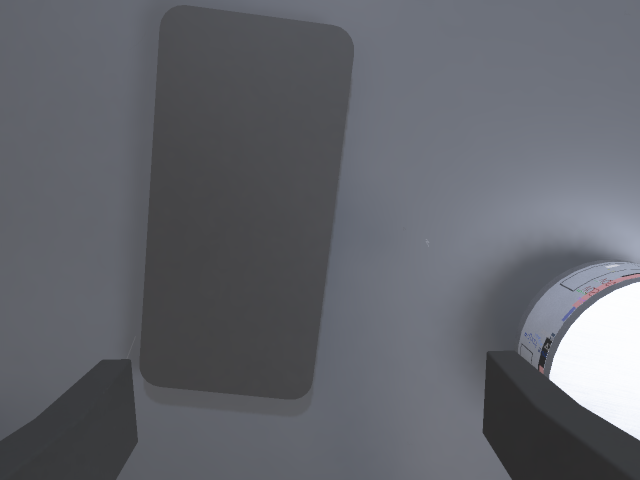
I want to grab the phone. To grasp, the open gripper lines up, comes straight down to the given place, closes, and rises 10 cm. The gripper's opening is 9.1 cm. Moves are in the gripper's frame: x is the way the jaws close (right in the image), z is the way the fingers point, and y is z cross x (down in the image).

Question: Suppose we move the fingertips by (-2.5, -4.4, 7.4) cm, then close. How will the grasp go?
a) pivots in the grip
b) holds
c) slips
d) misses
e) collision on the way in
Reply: d

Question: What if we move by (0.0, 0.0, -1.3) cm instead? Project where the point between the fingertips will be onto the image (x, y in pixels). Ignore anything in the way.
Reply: (311, 424)
